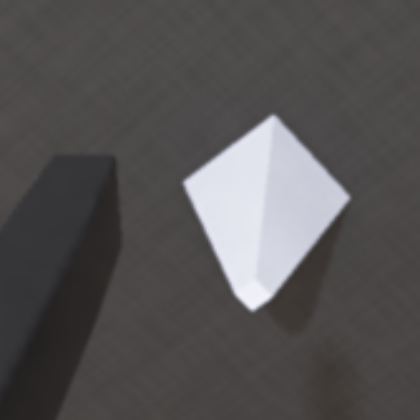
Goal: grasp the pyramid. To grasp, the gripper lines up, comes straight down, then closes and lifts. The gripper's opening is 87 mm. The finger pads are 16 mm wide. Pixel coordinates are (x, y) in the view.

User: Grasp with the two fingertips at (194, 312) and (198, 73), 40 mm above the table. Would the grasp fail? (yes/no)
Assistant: yes
